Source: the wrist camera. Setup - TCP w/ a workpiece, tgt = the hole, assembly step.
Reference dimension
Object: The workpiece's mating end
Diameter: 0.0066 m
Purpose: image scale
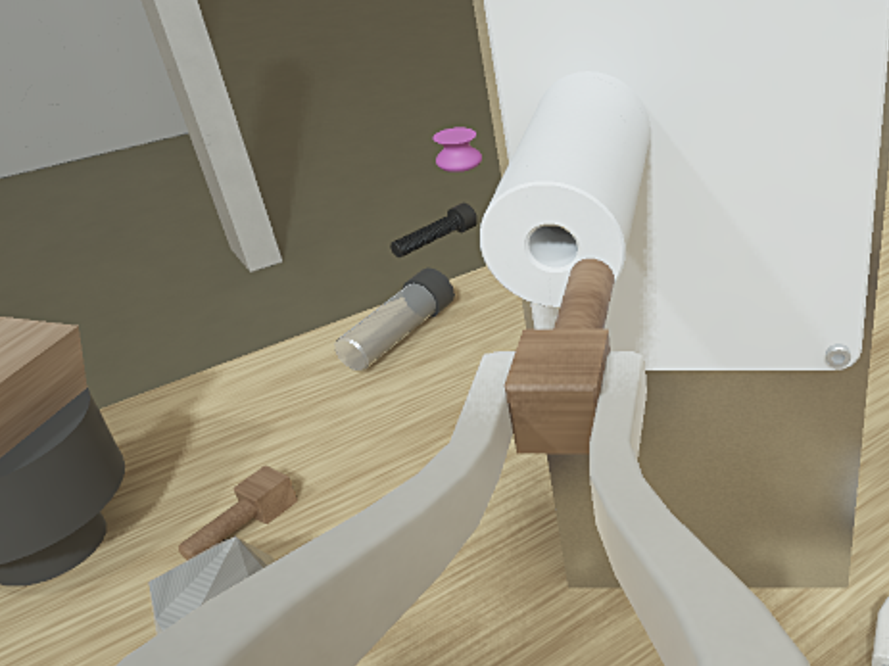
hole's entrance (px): [552, 248]
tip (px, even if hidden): [593, 274]
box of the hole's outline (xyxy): [527, 227, 577, 269]
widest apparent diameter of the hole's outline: 50 px
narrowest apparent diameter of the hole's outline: 41 px
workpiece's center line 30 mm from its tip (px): [560, 401]
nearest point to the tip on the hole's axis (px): [544, 272]
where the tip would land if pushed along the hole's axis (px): [599, 250]
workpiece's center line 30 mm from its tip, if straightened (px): [560, 401]
